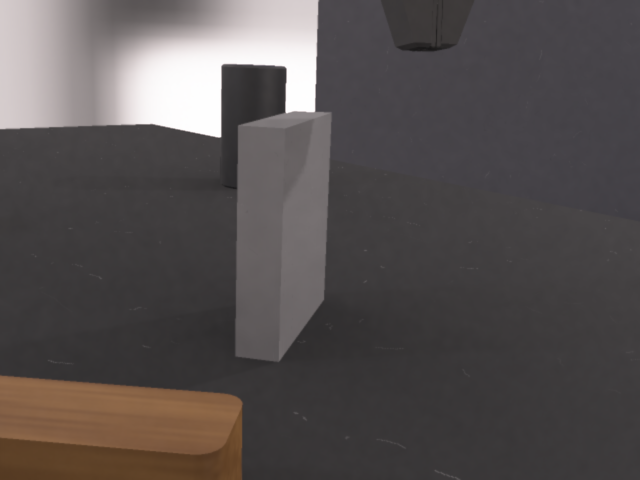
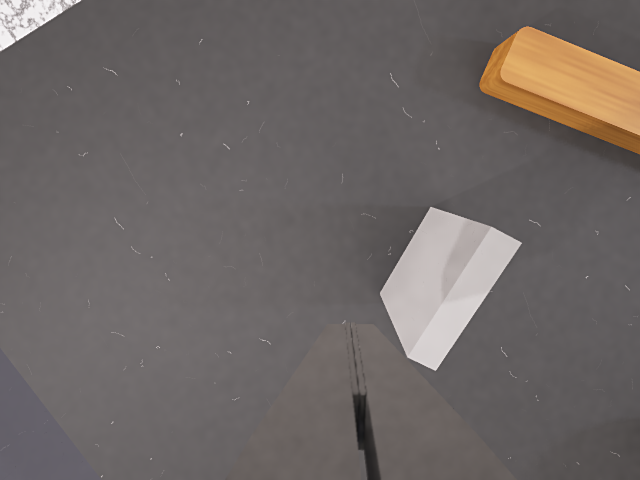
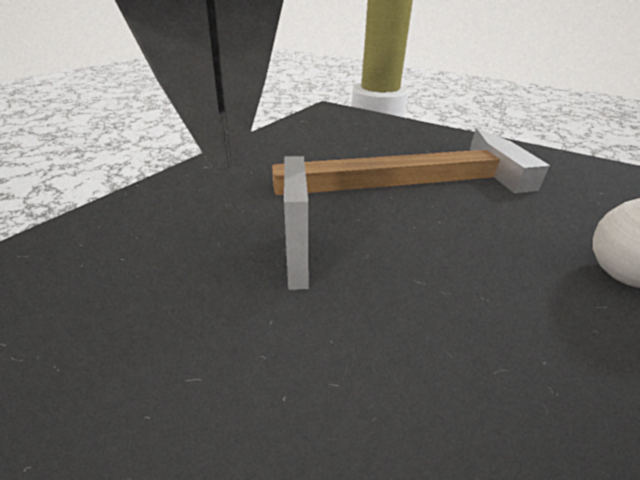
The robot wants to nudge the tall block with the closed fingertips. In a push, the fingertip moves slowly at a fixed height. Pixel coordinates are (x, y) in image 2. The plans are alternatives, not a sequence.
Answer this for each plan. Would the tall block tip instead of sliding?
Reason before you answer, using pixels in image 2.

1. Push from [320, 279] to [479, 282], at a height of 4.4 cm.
Center of mass: [432, 274]
The push is 4.4 cm up, and the edge of the base is 0.8 cm past the center of mass.
Tipping takes table friction over about 0.2, and most tables have more.
Answer: Yes

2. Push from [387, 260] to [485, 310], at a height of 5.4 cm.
Center of mass: [432, 274]
The push is 5.4 cm up, and the edge of the base is 0.7 cm past the center of mass.
Tipping takes table friction over about 0.1, and most tables have more.
Answer: Yes
